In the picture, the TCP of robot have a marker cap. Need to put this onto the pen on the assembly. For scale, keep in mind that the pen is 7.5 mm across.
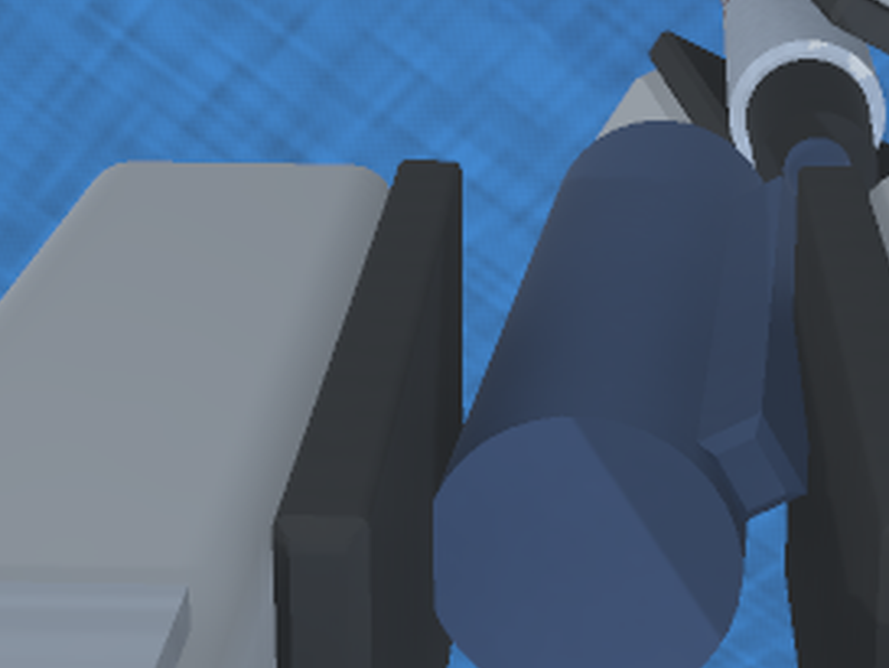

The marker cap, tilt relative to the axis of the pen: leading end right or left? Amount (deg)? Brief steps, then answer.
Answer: Leading end at (663, 224)
30 mm back along its center line: (595, 506)
If it were straight, that would be at (654, 508)
The difference has a component of 58.2 px left
At about 27.85 px/mm, that's 58.2 / 27.85 = 2.1 mm
Its rear end leans asin(2.1 / 30) = 4° that way, so its leading end points right
Final answer: Right, 4°
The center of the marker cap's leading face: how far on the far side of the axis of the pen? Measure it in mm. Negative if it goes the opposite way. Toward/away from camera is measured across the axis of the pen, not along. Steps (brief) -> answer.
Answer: Leading end at (663, 224), pen at (824, 208)
Gap along the axis ≈ 7.2 mm
Pushed straight on, it lands at (665, 177)
Its miss has a component of 42.7 px towards the camera
Scale that way ≈ 18.0 px/mm
Offset = 42.7 / 18.0 = 2.4 mm
Final answer: -2.4
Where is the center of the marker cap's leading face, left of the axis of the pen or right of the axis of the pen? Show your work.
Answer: Leading end at (663, 224), pen at (824, 208)
Gap along the axis ≈ 7.2 mm
Pushed straight on, it lands at (665, 177)
Its miss has a component of 156.2 px left
Scale that way ≈ 18.96 px/mm
Offset = 156.2 / 18.96 = 8.2 mm
Final answer: Left
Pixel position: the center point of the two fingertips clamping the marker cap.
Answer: (627, 370)
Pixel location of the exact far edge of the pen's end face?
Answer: (825, 228)
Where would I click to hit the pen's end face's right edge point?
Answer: (845, 207)
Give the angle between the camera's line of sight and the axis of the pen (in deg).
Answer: 20°
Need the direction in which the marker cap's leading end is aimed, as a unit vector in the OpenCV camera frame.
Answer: [0.10, -0.24, 0.97]
